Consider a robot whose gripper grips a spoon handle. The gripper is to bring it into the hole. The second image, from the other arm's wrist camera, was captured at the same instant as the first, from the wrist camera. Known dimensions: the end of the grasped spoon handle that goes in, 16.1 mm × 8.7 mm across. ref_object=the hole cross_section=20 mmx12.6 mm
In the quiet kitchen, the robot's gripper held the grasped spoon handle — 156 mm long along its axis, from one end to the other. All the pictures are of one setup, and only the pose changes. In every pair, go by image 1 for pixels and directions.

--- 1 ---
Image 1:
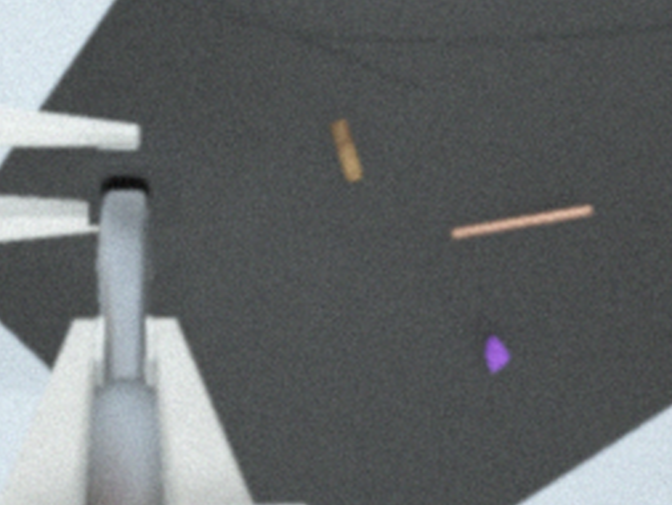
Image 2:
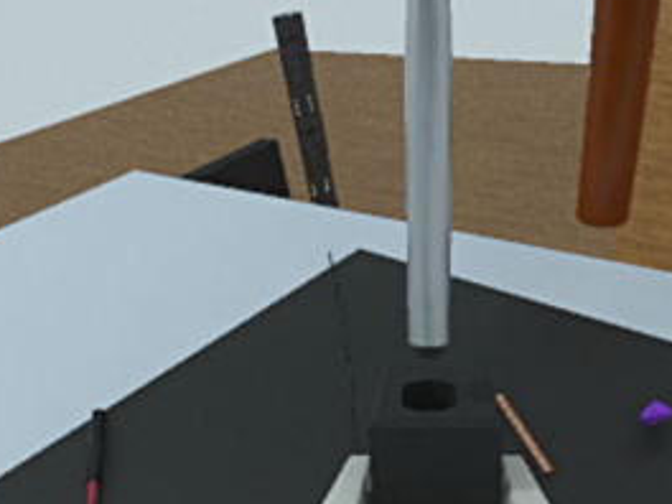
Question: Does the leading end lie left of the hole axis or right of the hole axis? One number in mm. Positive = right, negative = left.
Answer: 0.0
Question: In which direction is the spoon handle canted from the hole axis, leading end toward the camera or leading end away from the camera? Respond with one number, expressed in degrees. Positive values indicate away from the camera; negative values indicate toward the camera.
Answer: 0
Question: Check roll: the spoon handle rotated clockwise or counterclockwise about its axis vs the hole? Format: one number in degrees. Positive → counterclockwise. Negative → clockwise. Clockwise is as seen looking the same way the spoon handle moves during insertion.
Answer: 0
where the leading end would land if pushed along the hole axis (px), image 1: (125, 191)

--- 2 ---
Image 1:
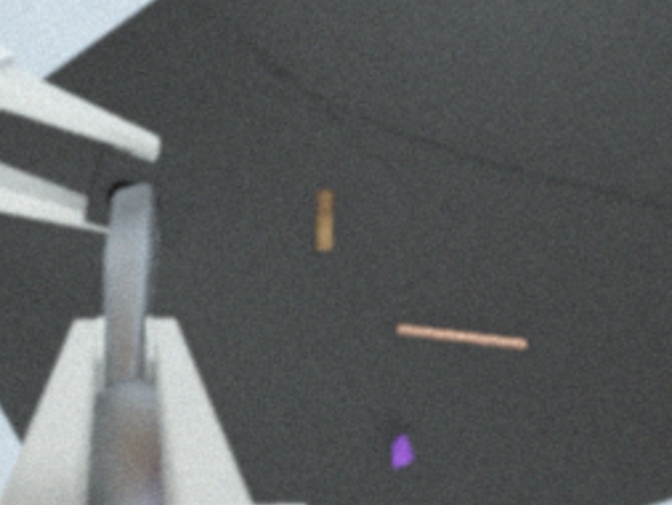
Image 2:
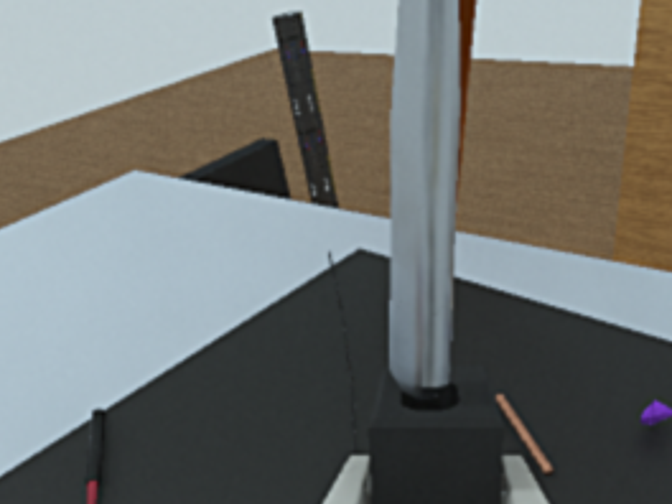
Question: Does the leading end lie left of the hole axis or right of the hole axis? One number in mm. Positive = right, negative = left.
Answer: 0.8
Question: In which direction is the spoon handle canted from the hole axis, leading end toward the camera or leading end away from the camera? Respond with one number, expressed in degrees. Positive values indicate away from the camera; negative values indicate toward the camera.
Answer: -1
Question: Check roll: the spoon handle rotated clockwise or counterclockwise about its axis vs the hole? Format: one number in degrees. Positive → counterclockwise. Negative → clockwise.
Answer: 36
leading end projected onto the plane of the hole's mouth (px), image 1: (134, 193)

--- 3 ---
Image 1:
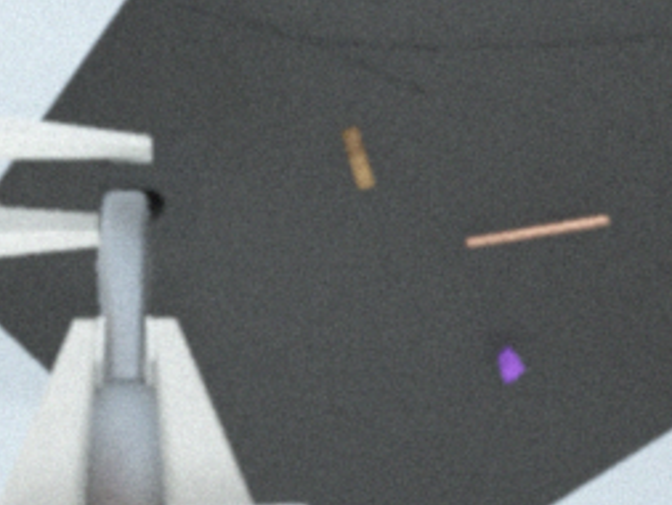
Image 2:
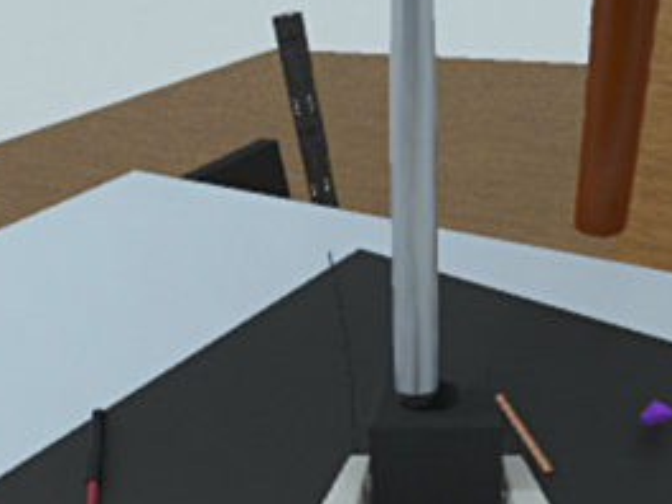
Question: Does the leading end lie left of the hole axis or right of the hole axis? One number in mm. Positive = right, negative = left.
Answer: -4.7
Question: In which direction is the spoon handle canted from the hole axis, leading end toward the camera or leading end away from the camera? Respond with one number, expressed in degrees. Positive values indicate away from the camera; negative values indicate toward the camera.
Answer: 0
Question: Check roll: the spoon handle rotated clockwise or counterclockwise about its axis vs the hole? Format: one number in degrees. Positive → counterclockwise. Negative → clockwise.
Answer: 0
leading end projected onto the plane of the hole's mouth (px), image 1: (125, 198)

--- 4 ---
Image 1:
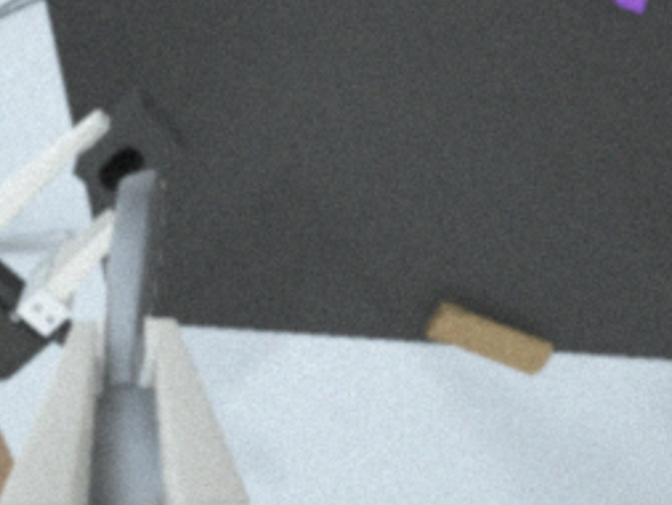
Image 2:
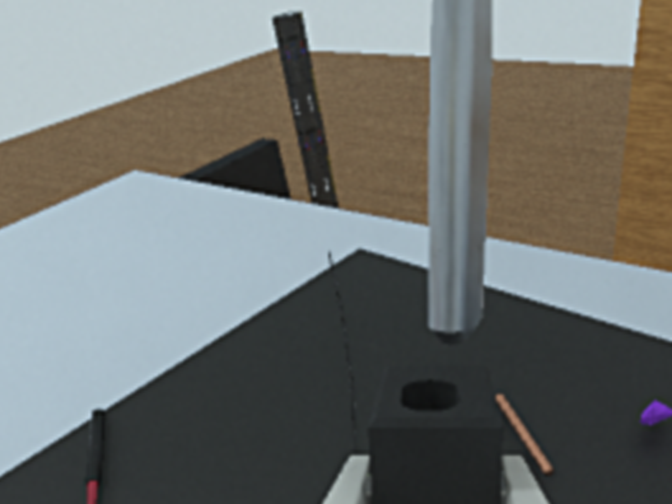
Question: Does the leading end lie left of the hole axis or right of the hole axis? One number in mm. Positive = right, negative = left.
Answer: 7.6
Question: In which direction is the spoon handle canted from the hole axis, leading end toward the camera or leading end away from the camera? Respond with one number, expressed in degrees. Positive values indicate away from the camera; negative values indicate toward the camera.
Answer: -4
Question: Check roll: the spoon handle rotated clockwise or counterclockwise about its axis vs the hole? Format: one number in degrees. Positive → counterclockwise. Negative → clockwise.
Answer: -26
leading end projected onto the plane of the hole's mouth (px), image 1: (141, 170)

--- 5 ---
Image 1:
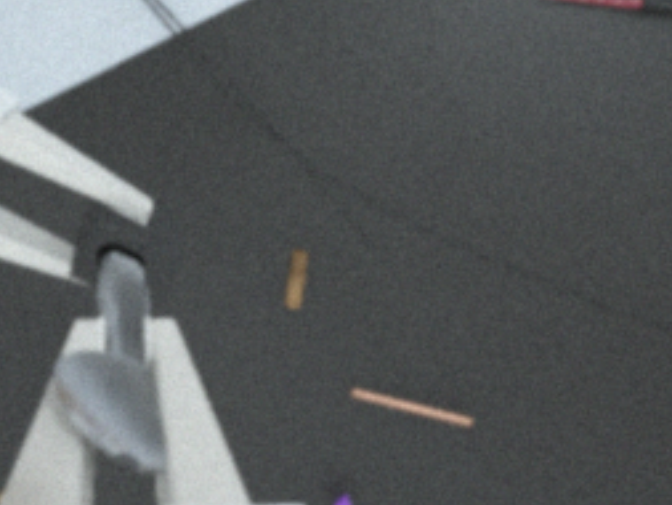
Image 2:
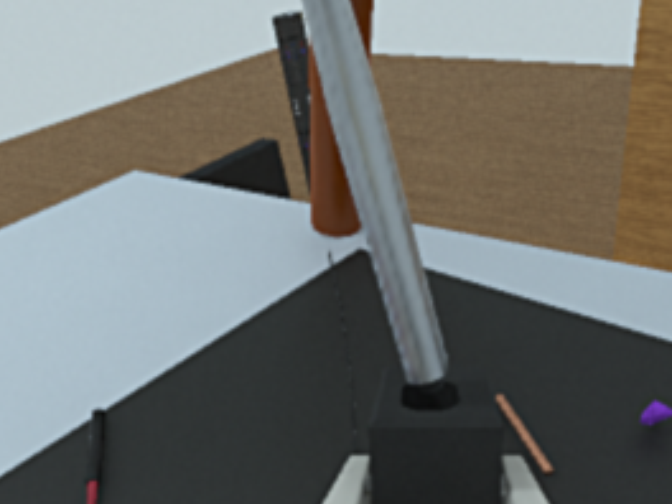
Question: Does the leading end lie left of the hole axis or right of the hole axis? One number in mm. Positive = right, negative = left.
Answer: 0.9
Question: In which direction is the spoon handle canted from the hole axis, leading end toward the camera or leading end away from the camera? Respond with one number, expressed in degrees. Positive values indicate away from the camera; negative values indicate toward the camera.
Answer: 15
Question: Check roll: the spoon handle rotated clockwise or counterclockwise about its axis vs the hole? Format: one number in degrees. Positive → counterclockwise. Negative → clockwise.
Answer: -1
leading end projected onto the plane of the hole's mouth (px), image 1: (122, 264)

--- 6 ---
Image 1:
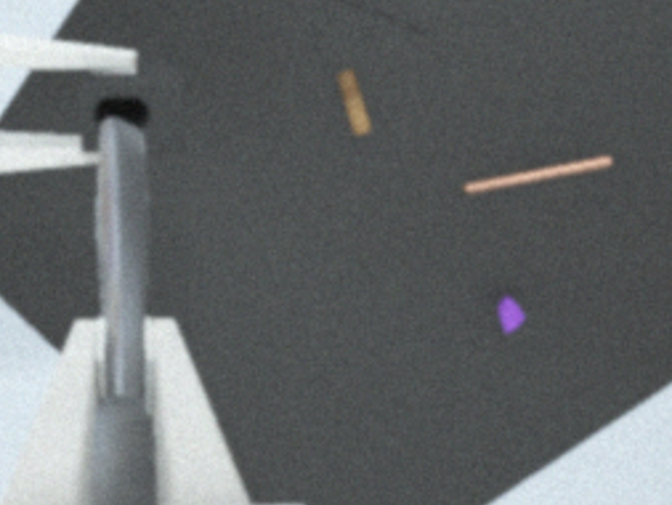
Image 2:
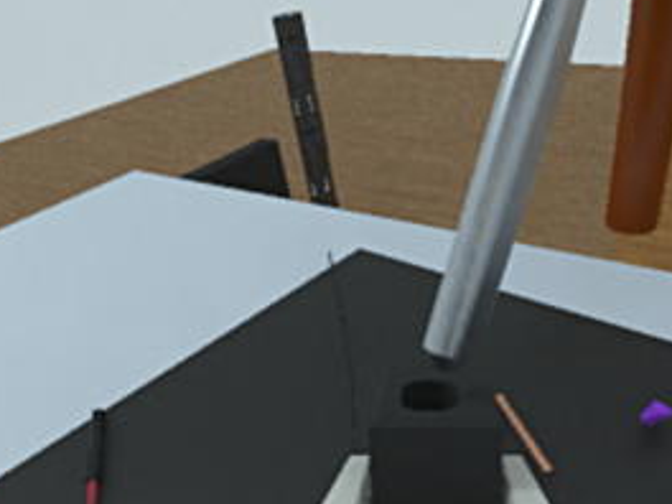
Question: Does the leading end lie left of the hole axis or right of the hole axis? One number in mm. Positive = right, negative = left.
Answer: 0.2
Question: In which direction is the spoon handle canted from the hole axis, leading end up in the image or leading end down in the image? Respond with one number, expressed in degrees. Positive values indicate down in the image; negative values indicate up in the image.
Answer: -16
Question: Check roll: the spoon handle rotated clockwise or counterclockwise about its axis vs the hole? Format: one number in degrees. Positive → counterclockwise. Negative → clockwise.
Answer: -31
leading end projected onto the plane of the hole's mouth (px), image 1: (122, 124)
